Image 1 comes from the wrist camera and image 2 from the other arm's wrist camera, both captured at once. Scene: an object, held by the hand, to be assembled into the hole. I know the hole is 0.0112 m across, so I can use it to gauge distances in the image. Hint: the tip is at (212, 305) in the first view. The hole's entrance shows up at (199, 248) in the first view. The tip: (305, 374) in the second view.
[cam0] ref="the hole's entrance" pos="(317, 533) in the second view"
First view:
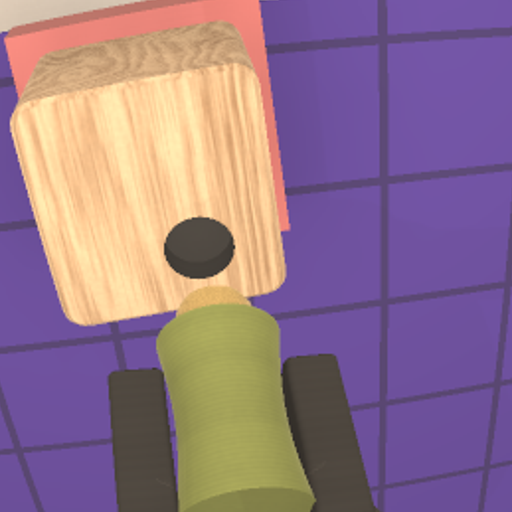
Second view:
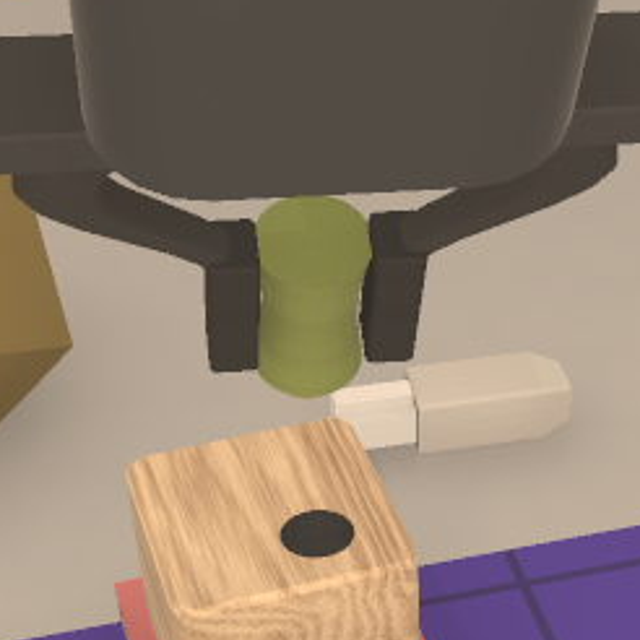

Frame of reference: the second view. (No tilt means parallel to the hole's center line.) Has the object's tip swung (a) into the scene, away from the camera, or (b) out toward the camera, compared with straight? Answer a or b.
a
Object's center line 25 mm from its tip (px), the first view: (241, 484)

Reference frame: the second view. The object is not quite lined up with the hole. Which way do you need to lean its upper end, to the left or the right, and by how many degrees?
To the left, 4°
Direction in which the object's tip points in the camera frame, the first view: [-0.18, -0.75, 0.64]
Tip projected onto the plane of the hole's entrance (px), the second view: (315, 511)
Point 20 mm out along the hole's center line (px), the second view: (309, 424)
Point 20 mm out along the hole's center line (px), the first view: (208, 319)

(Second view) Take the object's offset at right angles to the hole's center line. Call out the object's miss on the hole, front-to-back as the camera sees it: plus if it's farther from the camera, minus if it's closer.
+5 mm

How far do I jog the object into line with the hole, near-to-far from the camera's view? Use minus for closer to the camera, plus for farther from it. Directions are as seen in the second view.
-5 mm
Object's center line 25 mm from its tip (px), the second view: (311, 260)
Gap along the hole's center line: 25 mm
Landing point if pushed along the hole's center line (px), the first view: (201, 218)
